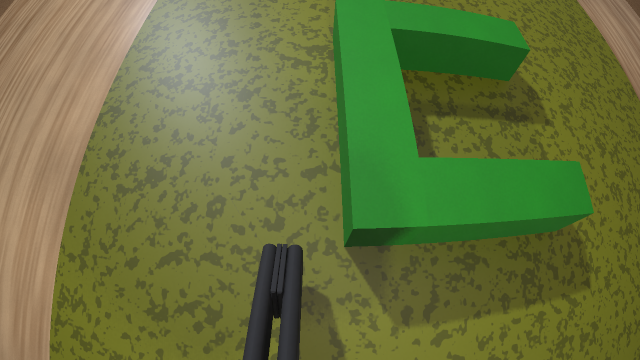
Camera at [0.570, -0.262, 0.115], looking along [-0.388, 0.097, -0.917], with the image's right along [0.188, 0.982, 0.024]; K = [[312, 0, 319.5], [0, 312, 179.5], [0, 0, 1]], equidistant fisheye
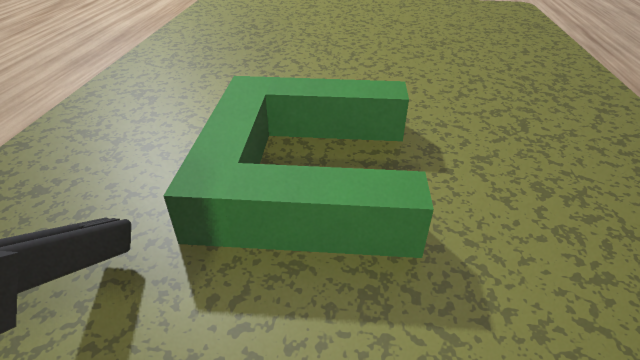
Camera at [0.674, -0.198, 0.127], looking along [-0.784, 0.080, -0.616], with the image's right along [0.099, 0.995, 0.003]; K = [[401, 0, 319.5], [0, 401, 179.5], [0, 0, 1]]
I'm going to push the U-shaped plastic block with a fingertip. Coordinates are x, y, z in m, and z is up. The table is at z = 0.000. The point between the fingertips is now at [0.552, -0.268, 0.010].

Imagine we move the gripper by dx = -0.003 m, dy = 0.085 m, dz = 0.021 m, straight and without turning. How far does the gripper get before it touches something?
About 0.016 m

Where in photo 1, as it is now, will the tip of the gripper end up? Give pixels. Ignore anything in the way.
[523, 183]

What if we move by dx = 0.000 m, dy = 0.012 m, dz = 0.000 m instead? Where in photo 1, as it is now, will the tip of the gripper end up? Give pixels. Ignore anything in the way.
[319, 251]
